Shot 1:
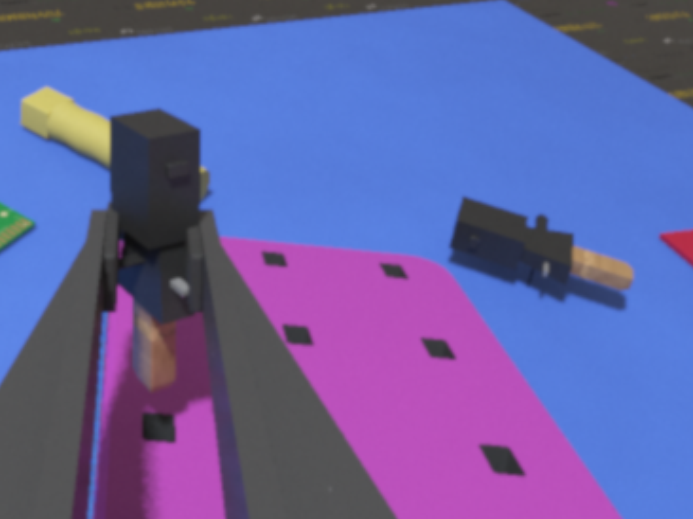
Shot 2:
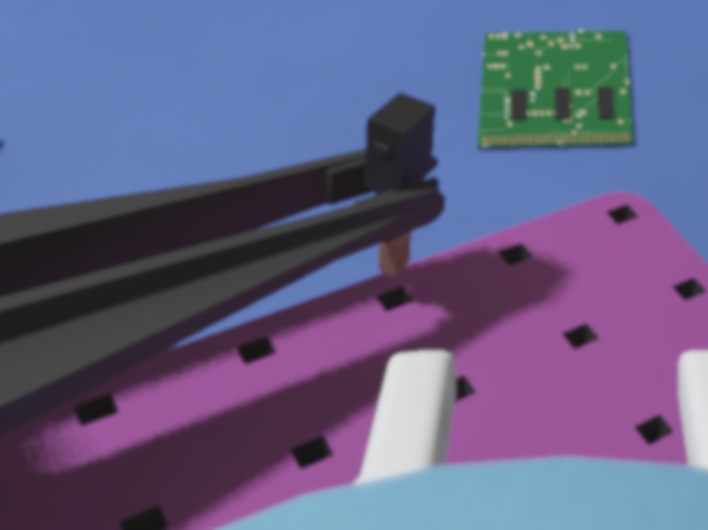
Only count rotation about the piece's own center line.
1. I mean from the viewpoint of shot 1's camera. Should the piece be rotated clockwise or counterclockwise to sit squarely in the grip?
Clockwise
